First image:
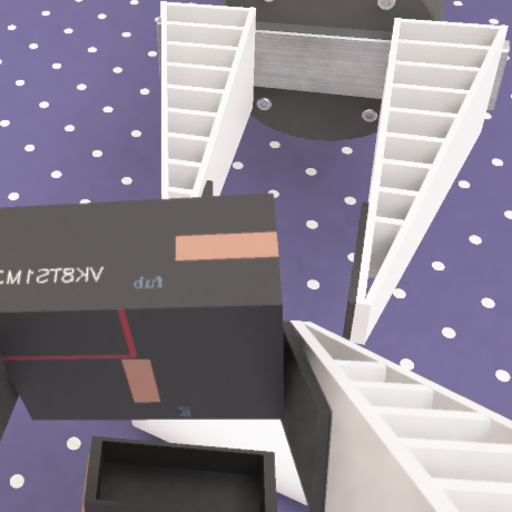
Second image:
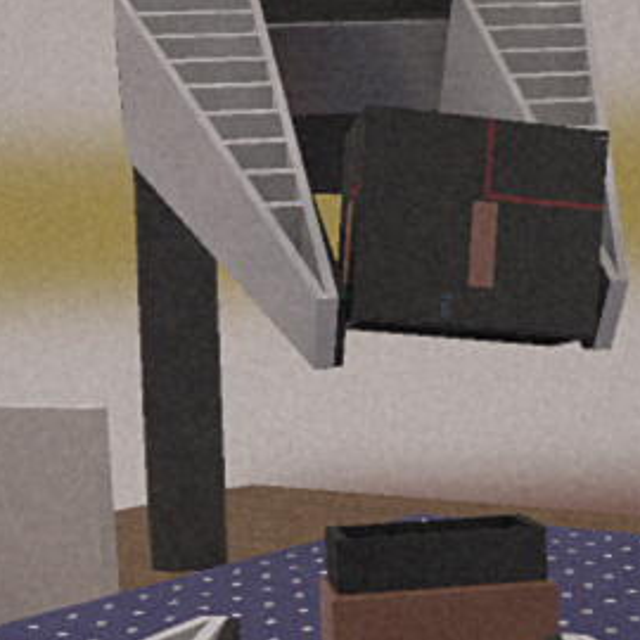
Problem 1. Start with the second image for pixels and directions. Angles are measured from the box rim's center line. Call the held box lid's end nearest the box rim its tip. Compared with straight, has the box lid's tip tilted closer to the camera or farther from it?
Closer to the camera.

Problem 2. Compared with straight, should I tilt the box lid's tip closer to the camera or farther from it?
Farther from the camera.

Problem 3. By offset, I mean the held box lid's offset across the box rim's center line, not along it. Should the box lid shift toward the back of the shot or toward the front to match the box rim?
Toward the back

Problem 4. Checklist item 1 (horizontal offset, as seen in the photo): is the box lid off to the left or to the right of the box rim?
Right

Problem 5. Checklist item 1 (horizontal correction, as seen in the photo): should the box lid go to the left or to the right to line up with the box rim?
Left

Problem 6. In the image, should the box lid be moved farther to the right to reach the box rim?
No

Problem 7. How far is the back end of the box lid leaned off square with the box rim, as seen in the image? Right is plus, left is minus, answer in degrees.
6°

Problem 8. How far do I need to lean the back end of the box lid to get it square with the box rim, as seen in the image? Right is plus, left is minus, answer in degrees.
-6°

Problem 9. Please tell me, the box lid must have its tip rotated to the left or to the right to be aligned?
To the right.
